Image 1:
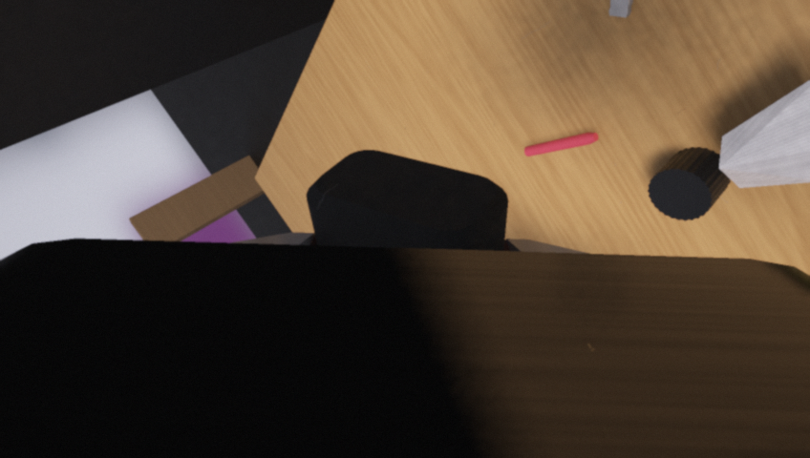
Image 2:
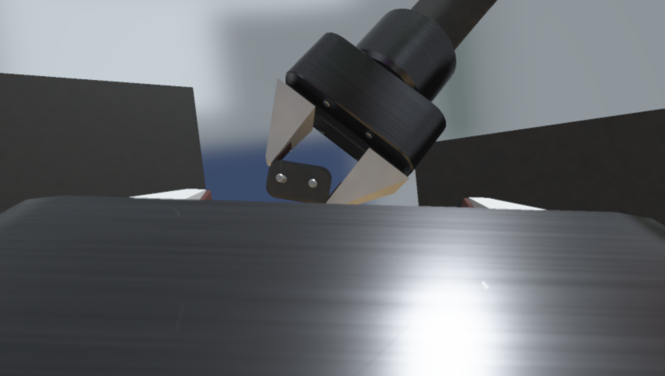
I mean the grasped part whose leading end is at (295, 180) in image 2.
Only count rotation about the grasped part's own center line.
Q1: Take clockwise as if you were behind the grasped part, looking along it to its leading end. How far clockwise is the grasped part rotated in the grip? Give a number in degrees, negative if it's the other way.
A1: 29
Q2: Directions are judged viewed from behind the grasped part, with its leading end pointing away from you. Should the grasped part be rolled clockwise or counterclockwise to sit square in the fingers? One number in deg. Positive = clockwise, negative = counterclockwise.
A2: -29
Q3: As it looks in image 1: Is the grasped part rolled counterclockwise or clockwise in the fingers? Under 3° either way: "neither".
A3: clockwise
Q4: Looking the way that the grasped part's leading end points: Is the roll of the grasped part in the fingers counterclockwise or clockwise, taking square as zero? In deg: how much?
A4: clockwise, 29°
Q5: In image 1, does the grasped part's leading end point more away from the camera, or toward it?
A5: away
